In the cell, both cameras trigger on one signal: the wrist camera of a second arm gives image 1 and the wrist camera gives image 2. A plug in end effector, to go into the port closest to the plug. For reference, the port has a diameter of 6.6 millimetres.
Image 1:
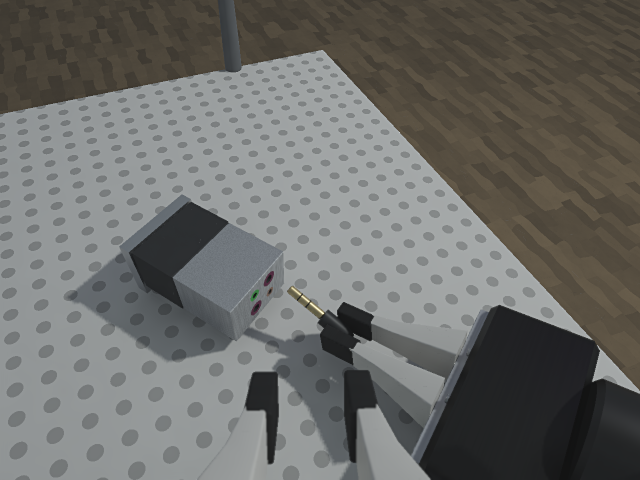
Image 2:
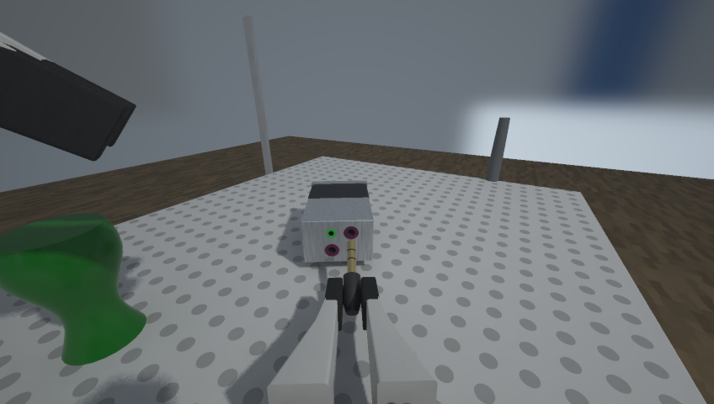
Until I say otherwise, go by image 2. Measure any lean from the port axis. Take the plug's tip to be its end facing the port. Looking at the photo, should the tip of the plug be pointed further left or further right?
It should be pointed further left.

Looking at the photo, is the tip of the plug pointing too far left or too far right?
It's pointing too far right.

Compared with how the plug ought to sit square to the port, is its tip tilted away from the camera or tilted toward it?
Toward it

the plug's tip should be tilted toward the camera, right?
no

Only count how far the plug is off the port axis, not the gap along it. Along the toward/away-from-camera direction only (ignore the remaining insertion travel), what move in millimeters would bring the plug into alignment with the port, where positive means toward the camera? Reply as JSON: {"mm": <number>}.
{"mm": -3}

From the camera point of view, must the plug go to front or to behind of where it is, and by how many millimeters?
To behind, 3 mm
